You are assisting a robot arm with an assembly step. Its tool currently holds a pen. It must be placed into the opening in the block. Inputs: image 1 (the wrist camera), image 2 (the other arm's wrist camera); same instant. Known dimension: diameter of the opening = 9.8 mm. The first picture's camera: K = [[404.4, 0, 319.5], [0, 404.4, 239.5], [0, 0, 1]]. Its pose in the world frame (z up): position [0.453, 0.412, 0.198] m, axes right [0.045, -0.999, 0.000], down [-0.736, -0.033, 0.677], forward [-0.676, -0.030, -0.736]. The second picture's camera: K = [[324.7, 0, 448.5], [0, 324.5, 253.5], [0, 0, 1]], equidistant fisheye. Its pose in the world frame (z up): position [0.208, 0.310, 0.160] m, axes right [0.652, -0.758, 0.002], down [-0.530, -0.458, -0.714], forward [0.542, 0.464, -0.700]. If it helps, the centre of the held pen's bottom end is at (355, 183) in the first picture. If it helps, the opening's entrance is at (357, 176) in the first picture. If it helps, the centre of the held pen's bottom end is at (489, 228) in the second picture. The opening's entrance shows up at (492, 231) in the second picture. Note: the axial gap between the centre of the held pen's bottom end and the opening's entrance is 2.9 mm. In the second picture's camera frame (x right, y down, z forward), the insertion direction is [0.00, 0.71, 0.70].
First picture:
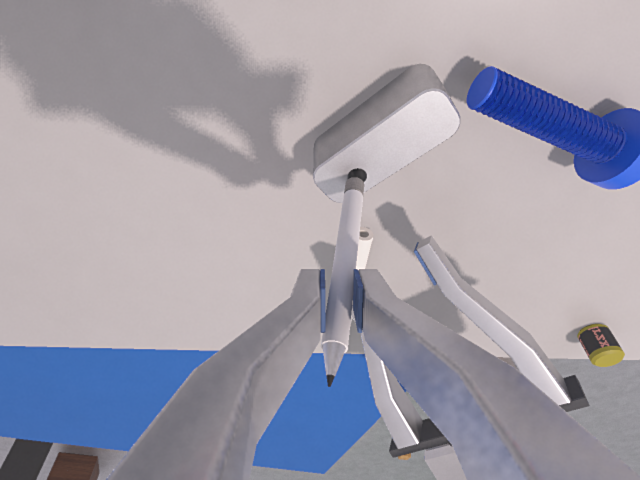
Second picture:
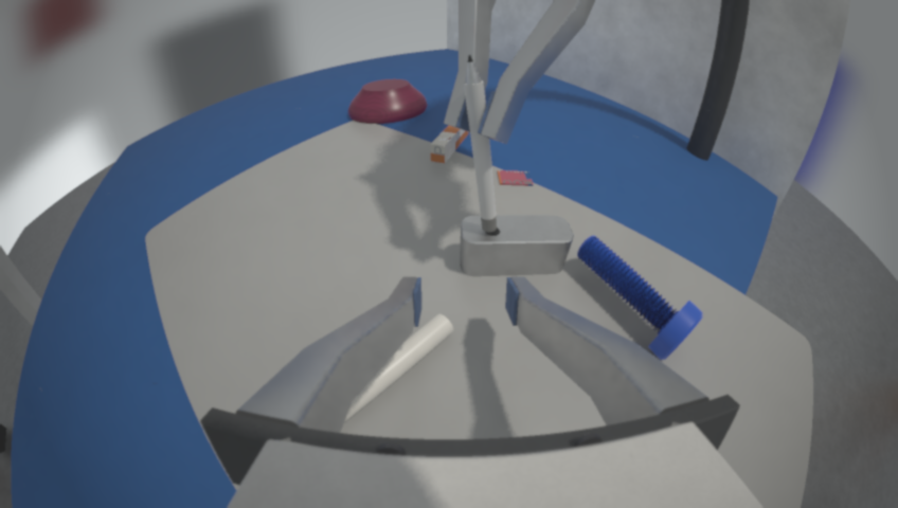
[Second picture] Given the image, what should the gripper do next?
Swing the pen's rear end 8.9° right, pivoting on its leading end. Move the pen 2.0 mm right and 1.3 mm away from the camera. Then slide it straight in.
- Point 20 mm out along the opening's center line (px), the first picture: (360, 201)
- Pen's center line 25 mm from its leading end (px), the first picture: (350, 218)
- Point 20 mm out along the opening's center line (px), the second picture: (495, 205)
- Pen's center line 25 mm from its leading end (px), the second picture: (486, 194)
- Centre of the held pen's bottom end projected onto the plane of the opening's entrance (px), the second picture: (489, 232)
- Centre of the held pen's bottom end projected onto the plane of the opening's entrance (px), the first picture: (354, 180)
